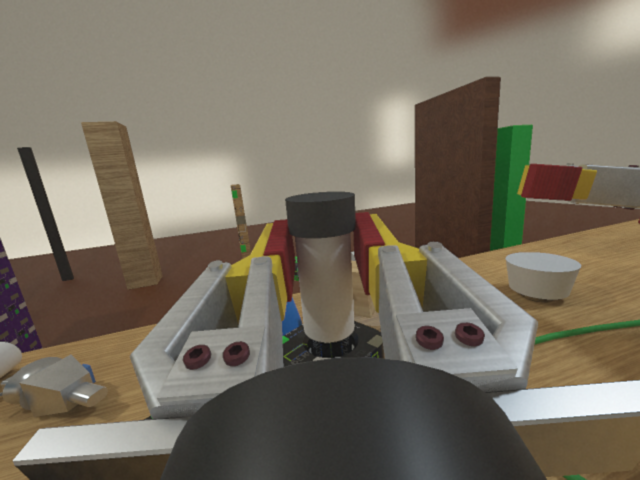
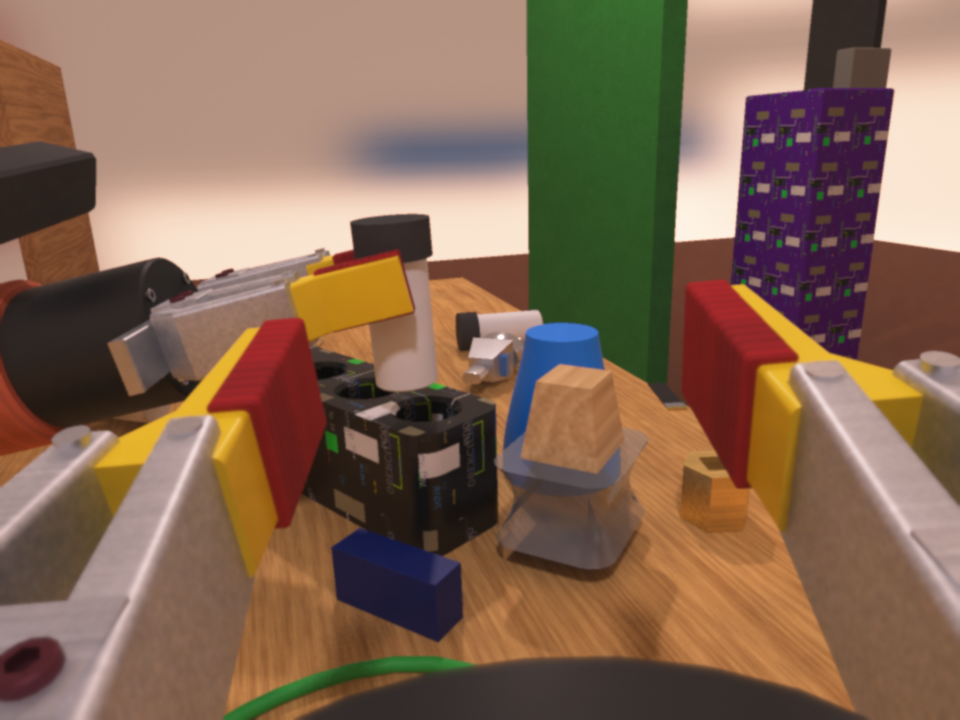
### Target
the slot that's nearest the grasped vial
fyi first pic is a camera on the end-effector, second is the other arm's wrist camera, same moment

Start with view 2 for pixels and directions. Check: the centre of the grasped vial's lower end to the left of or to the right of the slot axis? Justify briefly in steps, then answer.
Tip at [407, 382], slot at [426, 408]
Gap along the axis ≈ 11.9 mm
Pushed straight in, it lands at [409, 408]
Its miss has a component of 17.6 px to the left
Scale that way ≈ 2.4 px/mm
Offset = 17.6 / 2.4 = 7.3 mm
Final answer: Left
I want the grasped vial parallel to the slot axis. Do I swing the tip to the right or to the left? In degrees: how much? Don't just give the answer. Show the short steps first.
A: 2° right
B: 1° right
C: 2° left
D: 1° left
Tip at [407, 382]
50 mm back along its center line: [394, 262]
If it were straight, that would be at [399, 261]
The difference has a component of 5.3 px to the left
At about 2.57 px/mm, that's 5.3 / 2.57 = 2.1 mm
Its top leans asin(2.1 / 50) = 2° that way, so its tip points to the right
Final answer: C
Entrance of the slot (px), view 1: [330, 339]
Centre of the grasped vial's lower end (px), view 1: [329, 327]
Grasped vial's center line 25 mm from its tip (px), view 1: [326, 283]
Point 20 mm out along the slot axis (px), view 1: [327, 306]
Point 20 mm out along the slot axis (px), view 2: [424, 362]
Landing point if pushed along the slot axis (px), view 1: [331, 348]
